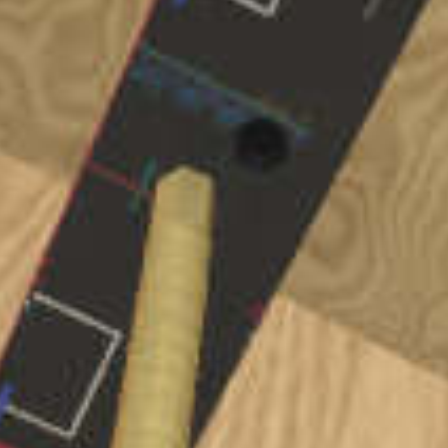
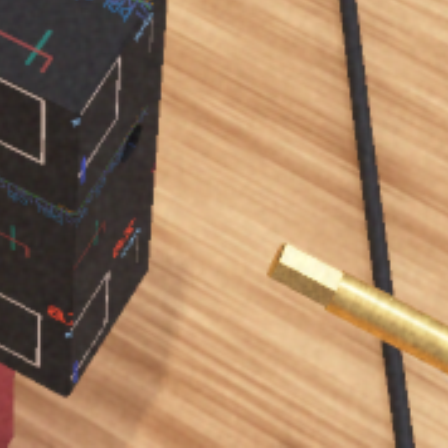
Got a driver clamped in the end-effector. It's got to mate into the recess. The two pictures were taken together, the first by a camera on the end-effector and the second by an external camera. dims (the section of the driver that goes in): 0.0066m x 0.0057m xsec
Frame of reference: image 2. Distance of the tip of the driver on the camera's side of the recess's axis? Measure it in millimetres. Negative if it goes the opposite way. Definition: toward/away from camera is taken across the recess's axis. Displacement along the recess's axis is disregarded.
2.7

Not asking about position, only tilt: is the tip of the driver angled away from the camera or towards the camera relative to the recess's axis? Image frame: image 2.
towards

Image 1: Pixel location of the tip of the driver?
(186, 191)

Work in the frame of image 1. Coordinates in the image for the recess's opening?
(260, 145)

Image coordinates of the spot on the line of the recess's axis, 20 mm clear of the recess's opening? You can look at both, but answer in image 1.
(250, 190)

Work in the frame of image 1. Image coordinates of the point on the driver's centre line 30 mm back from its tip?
(160, 371)

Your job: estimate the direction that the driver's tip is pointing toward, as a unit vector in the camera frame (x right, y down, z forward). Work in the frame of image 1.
[0.05, -0.74, 0.67]

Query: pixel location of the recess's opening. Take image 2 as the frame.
(131, 143)

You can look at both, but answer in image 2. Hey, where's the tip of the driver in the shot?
(275, 259)

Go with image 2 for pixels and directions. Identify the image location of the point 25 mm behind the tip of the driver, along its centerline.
(422, 336)

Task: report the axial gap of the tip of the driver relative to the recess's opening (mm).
28.7 mm

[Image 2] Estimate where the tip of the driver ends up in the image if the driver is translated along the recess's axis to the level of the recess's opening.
(111, 176)

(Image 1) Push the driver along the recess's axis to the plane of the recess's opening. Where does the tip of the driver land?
(209, 125)

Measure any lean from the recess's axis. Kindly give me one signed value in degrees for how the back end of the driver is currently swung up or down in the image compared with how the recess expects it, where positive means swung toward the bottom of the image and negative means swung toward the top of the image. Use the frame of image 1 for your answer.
+17°

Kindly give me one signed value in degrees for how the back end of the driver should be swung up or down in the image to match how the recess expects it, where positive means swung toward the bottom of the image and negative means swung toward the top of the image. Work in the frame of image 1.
-17°
